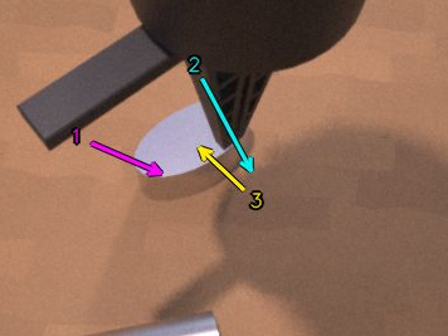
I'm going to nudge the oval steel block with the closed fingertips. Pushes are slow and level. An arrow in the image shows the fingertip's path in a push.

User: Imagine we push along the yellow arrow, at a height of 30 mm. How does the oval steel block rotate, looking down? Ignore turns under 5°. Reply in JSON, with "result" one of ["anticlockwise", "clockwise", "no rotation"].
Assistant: {"result": "no rotation"}
